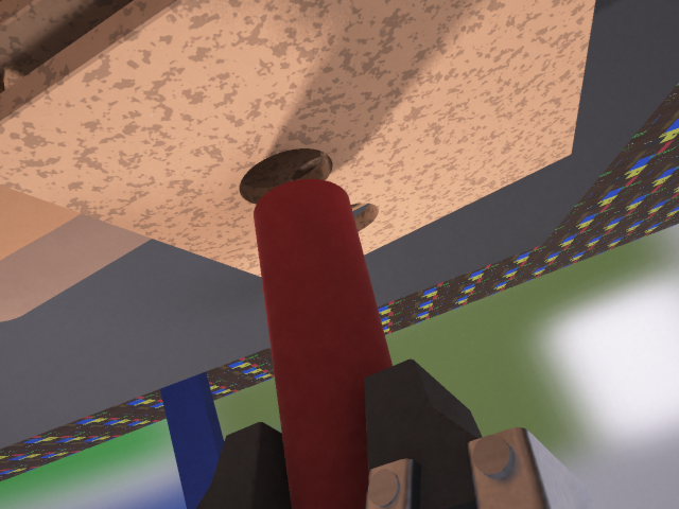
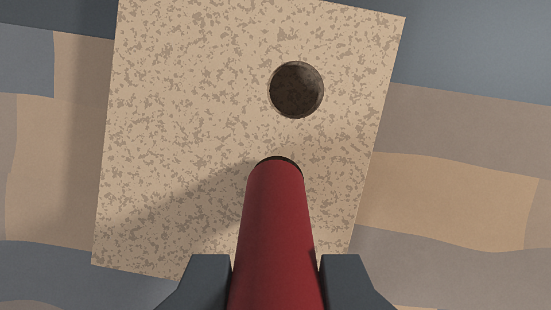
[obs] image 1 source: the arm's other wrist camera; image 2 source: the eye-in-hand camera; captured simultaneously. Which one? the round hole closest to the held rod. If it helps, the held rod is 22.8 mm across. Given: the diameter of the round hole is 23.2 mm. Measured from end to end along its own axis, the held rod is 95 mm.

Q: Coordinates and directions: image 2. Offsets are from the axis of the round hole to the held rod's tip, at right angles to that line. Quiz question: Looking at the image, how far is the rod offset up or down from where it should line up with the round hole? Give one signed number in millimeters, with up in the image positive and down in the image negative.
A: +1.1 mm
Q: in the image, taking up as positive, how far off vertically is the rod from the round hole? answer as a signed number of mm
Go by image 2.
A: +1.1 mm
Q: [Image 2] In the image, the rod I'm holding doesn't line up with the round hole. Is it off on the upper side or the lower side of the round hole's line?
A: upper
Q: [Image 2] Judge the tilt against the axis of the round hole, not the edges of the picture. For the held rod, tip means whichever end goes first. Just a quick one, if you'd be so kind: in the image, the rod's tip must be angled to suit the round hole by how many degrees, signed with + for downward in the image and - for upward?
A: +13°
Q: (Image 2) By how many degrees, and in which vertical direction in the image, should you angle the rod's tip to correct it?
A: 13° down
